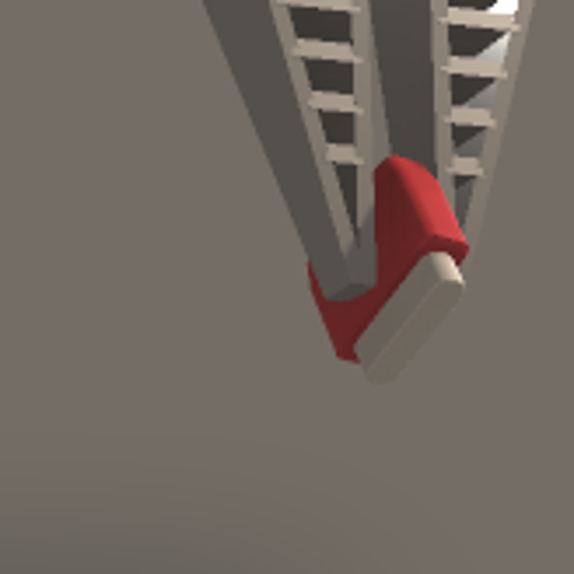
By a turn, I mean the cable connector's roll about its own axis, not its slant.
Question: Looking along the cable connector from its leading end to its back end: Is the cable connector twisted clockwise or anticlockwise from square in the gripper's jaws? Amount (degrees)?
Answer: 11° clockwise
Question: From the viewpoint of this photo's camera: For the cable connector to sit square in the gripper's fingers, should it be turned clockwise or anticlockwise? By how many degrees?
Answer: 11° anticlockwise
